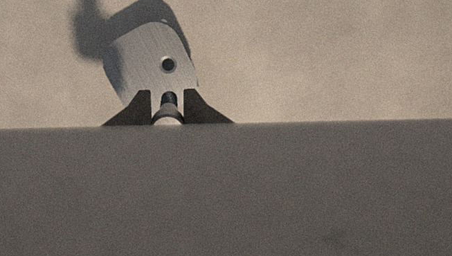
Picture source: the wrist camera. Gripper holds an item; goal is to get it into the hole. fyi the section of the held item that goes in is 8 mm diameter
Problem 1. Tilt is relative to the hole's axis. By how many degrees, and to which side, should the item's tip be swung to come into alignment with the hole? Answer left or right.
3 degrees, right
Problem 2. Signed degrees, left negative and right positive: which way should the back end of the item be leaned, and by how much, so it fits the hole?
-3°
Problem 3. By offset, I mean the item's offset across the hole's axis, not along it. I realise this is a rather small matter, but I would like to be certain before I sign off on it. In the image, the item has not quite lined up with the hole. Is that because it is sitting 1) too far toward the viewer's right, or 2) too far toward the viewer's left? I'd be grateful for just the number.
1
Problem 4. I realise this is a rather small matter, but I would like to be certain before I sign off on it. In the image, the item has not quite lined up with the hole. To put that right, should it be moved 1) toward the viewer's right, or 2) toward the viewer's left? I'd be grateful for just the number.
2
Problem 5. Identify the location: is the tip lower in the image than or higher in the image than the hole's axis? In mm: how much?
Lower, 6.0 mm
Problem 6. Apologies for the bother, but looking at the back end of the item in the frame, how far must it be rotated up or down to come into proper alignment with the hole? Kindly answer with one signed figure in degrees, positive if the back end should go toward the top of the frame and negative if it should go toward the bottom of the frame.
+3°
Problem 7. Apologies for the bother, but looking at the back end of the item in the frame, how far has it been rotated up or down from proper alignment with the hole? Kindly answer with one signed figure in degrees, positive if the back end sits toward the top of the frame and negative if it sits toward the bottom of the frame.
-3°
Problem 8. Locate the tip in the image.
(169, 98)
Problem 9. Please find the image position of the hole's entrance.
(168, 64)
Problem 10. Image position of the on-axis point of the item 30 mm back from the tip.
(168, 122)
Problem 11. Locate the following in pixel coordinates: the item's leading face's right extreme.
(177, 98)
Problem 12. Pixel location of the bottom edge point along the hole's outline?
(168, 71)
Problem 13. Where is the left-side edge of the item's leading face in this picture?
(161, 98)
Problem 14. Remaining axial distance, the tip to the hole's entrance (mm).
Hard to tell from nearly end-on: roughly 55 to 76 mm. A side view would help.
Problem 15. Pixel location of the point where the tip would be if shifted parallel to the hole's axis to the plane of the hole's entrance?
(175, 73)
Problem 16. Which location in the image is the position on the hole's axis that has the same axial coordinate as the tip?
(157, 86)
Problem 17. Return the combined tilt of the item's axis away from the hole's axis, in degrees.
4°
